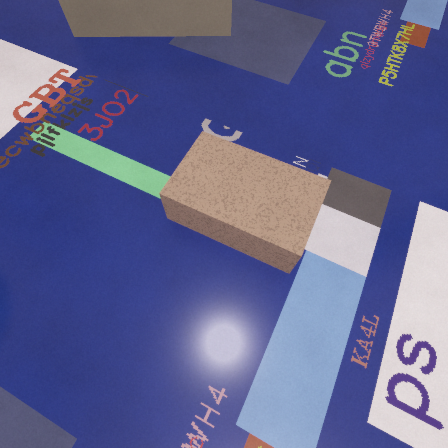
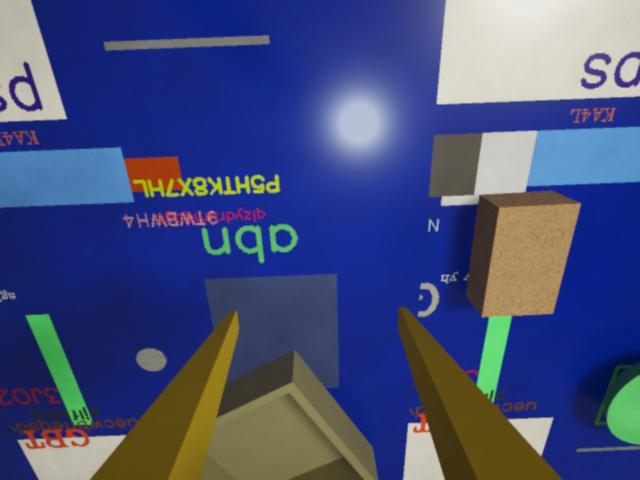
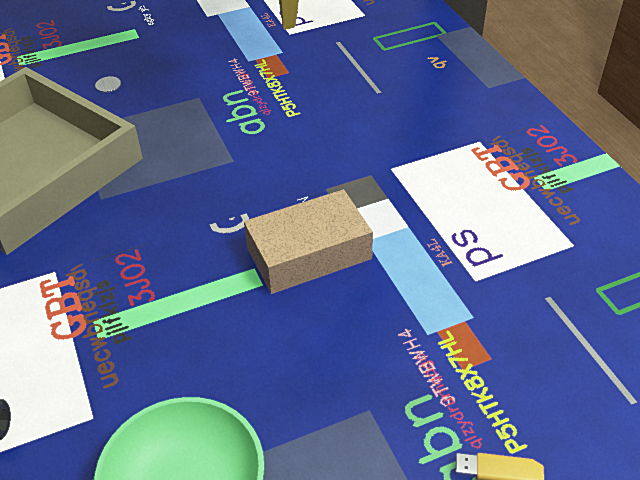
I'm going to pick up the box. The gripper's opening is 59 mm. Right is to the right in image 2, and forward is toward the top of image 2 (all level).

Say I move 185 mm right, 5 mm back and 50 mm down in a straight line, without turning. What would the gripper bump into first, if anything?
Nothing
